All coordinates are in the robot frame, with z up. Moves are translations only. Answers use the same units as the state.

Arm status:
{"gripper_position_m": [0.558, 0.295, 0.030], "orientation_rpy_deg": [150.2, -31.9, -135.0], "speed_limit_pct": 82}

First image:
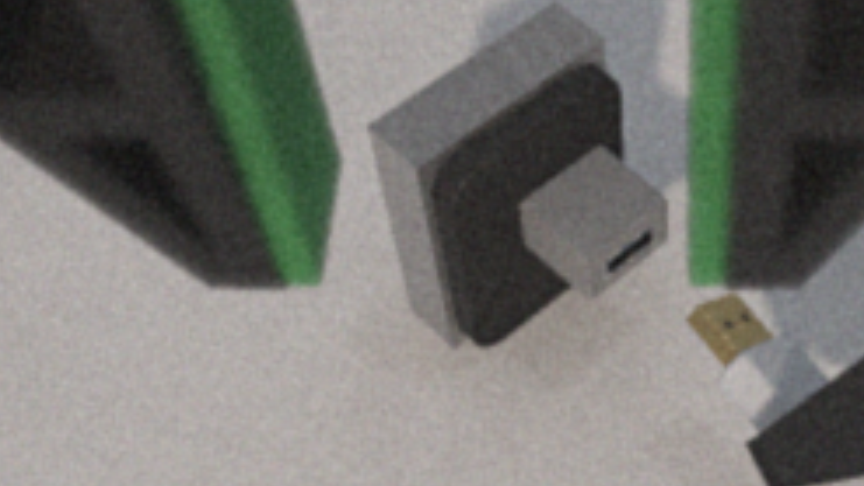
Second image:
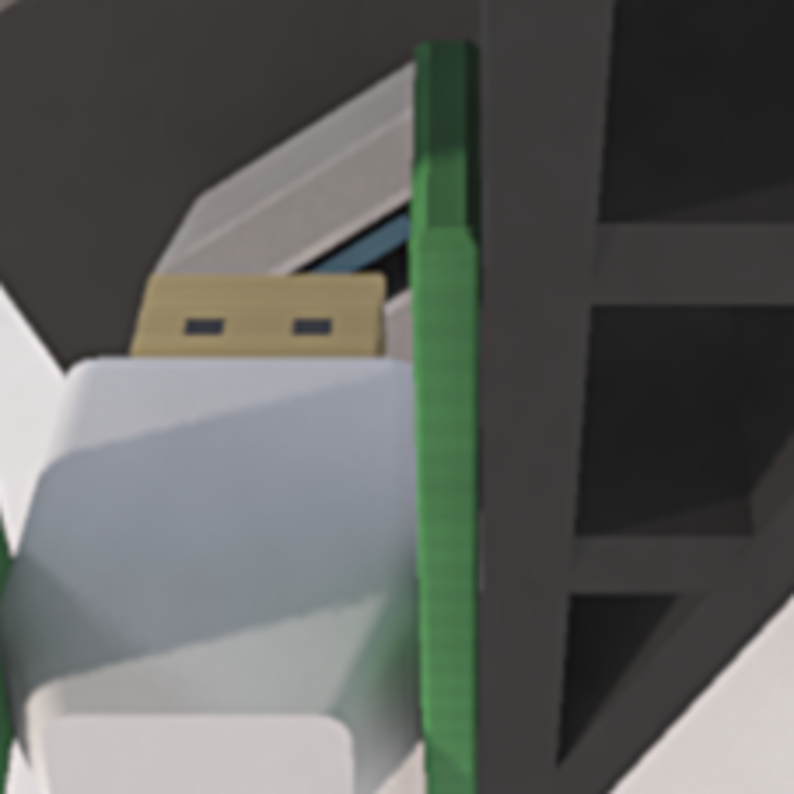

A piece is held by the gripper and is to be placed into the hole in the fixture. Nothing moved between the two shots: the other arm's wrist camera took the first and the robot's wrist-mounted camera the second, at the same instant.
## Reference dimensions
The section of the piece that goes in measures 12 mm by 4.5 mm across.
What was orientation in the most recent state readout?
[150.2, -31.9, -135.0]
